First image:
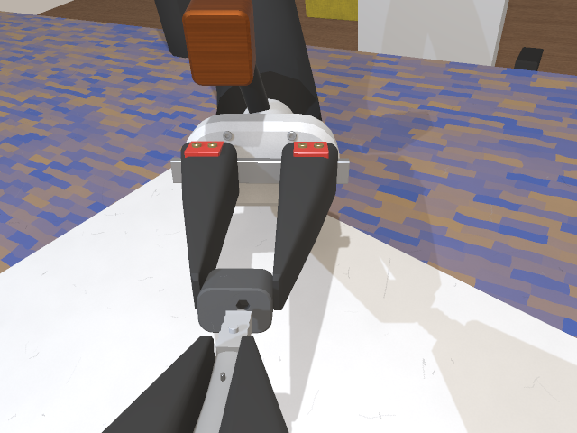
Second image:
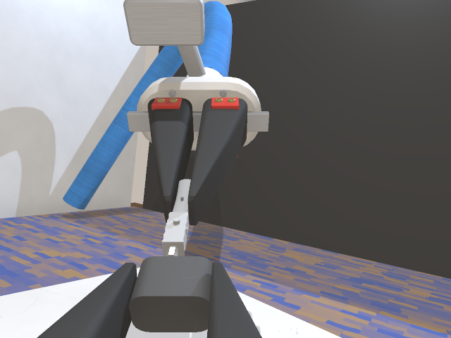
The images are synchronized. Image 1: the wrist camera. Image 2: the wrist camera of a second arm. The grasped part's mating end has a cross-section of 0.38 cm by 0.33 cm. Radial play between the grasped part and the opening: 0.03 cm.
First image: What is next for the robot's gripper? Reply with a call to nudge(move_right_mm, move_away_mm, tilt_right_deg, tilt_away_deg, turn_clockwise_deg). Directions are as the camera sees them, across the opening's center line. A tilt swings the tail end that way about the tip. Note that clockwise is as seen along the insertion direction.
nudge(0.0, -0.1, 0, 0, 0)
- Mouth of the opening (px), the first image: [242, 306]
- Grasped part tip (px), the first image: [241, 313]
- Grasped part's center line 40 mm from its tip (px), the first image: [218, 406]
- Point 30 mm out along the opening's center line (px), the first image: [228, 363]
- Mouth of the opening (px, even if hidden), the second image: [169, 268]
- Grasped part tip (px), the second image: [171, 258]
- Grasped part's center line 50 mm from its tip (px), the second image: [186, 183]
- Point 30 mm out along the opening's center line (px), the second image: [180, 213]
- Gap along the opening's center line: 4.6 mm
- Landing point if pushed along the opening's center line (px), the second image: [169, 268]
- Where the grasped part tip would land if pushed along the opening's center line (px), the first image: [243, 306]
